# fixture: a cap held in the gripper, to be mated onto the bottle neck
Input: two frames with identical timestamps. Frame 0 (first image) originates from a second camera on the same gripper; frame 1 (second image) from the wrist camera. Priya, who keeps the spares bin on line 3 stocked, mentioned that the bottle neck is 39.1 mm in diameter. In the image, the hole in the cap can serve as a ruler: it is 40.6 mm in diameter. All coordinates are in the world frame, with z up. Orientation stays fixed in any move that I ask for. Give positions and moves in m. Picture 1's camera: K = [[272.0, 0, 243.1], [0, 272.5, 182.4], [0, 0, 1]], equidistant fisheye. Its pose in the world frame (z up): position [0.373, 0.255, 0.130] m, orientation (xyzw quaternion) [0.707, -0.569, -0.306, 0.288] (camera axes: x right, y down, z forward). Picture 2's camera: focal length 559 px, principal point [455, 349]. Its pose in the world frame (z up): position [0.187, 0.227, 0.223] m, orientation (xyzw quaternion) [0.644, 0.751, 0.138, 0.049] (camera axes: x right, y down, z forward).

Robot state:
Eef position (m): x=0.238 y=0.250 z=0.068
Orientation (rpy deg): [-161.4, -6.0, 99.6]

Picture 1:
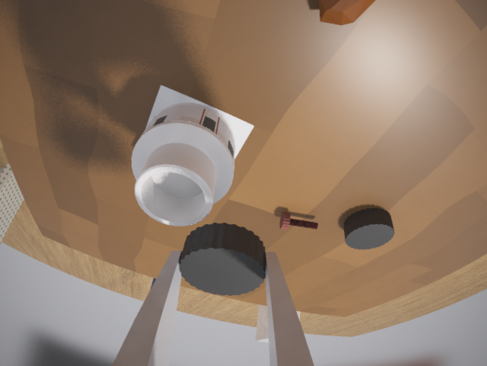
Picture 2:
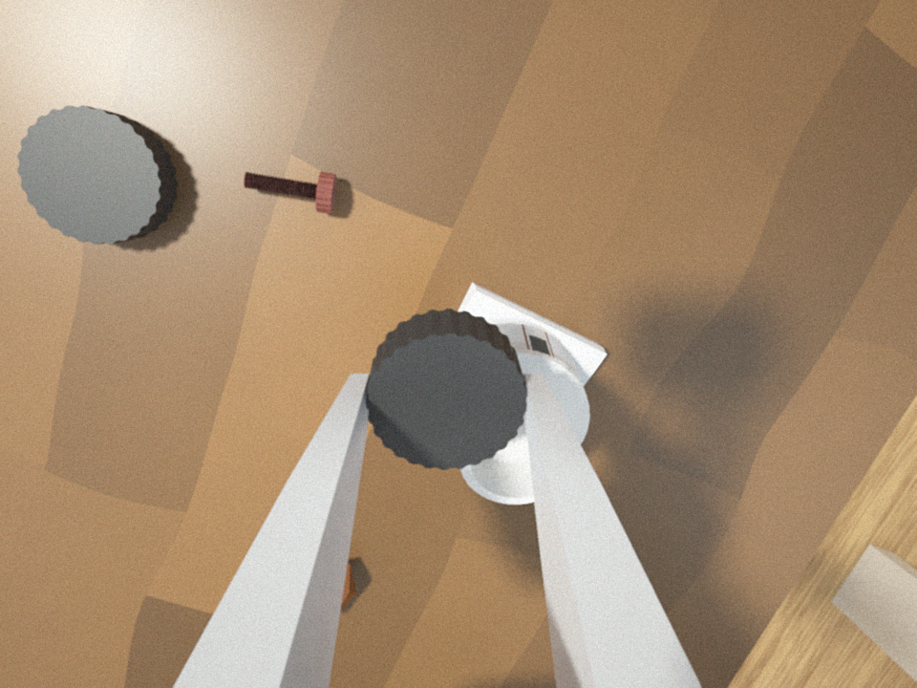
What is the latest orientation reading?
[-161.4, -6.0, 99.6]
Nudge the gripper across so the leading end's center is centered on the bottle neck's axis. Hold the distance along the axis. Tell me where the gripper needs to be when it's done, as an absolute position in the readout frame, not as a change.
x=0.267 y=0.280 z=0.063
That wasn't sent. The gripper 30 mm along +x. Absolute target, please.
x=0.268 y=0.250 z=0.068
